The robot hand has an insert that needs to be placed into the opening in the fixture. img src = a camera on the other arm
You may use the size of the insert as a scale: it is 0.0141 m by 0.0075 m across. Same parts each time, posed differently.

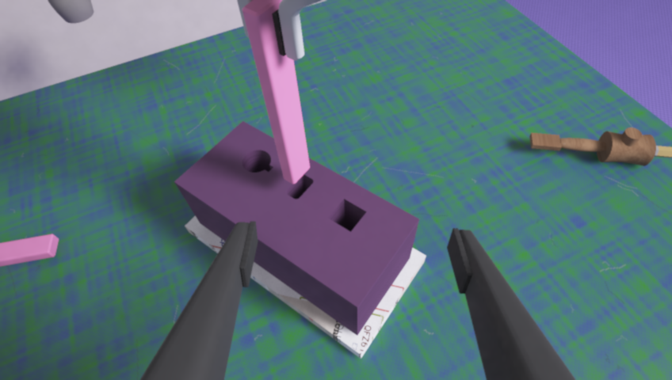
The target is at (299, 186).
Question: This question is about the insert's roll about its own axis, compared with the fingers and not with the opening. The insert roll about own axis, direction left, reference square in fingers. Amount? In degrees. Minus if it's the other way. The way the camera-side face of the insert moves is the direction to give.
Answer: 0
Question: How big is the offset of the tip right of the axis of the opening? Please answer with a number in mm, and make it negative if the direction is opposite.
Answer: 0.0
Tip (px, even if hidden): (297, 173)
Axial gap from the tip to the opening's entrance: 12.0 mm

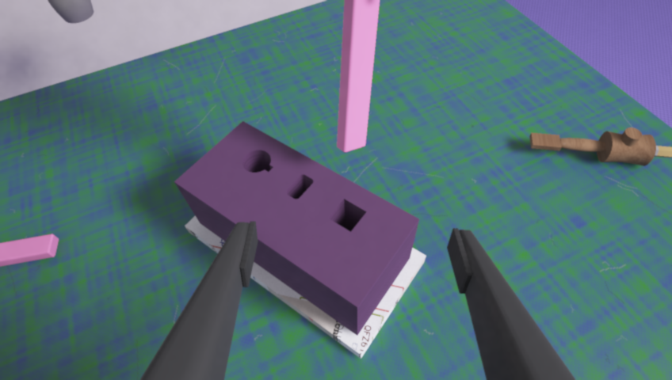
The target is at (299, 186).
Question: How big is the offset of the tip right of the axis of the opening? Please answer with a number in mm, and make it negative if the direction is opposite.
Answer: +28.9
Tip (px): (351, 147)
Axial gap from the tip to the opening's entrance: 20.3 mm

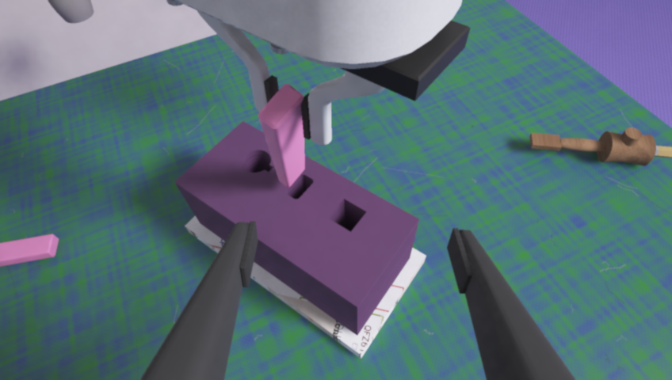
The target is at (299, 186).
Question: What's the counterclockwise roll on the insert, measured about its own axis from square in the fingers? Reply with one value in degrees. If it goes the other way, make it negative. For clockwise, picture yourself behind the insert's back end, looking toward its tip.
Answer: -5
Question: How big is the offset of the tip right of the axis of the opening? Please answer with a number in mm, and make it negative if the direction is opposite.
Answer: -2.7
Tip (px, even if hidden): (291, 173)
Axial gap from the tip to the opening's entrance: 9.9 mm

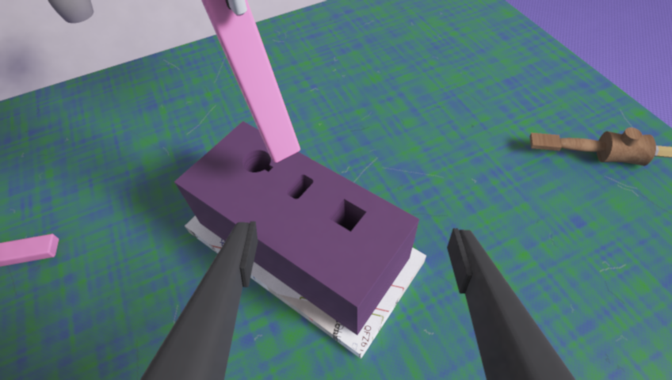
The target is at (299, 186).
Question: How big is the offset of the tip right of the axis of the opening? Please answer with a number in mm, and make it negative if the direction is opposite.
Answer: -3.6
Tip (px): (285, 153)
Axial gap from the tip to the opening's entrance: 29.3 mm

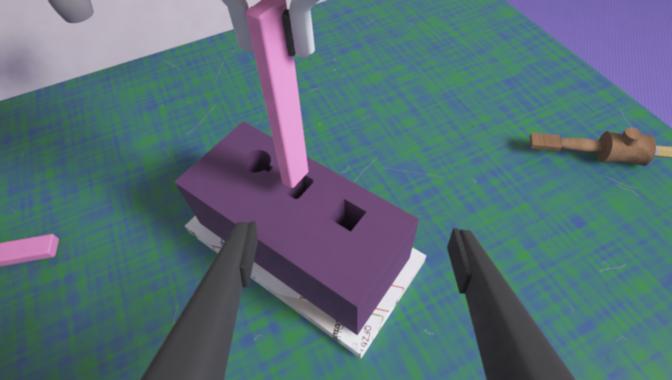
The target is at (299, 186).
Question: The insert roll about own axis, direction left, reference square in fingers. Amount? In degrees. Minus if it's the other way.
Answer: +24
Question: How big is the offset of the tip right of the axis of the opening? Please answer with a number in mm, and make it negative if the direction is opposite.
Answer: -1.2
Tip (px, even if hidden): (295, 177)
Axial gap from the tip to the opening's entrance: 10.4 mm

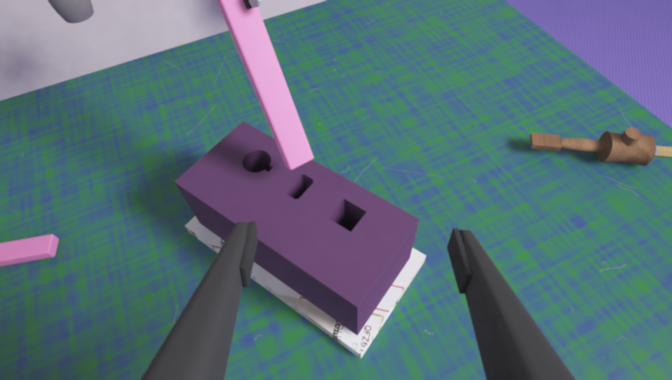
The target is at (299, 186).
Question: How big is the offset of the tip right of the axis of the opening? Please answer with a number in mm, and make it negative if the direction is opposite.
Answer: +2.6
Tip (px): (300, 162)
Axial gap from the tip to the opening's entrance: 17.4 mm
